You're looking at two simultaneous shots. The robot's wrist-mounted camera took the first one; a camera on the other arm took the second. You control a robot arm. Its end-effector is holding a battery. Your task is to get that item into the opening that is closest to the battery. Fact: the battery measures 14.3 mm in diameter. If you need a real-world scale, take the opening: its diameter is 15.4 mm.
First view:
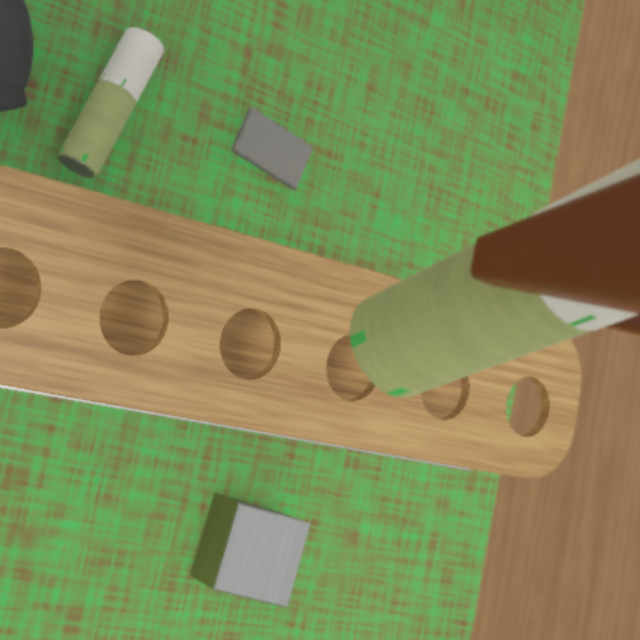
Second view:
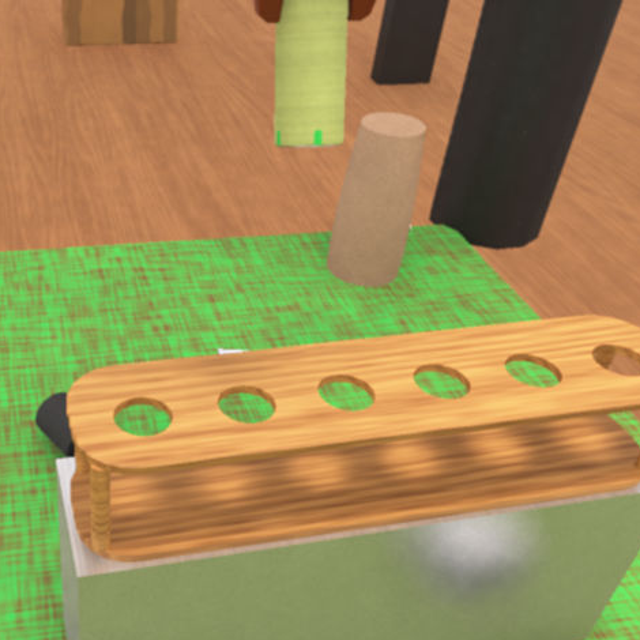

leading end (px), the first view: (389, 346)
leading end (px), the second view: (308, 145)
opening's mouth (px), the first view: (134, 317)
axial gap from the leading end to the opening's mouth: 72 mm
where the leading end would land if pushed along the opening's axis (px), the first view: (157, 326)
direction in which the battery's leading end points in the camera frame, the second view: [0.04, 0.95, 0.30]
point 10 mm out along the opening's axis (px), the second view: (250, 374)
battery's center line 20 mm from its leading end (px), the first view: (506, 295)
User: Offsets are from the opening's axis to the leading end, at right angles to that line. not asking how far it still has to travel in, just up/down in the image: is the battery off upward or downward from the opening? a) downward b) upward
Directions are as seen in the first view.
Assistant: a
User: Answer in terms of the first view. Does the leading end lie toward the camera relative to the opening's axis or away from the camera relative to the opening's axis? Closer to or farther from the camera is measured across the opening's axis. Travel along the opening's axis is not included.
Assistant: away
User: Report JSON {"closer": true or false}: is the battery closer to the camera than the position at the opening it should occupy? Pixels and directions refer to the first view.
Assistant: {"closer": false}
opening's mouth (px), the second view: (246, 404)
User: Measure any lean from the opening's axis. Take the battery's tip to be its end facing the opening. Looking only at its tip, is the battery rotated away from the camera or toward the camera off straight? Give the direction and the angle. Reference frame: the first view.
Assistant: Toward the camera, 3°
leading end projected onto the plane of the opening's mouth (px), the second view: (267, 403)
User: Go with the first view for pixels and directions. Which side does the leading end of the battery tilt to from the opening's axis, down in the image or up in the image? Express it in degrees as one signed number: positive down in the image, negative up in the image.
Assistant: +21
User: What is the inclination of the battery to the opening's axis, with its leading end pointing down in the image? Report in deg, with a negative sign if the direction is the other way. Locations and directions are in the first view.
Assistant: +21
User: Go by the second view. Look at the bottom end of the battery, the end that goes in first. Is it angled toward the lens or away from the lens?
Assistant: toward
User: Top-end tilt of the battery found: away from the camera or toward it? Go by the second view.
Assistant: The top end is tilted 19° away from the camera.
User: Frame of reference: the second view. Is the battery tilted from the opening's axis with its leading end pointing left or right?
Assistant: right
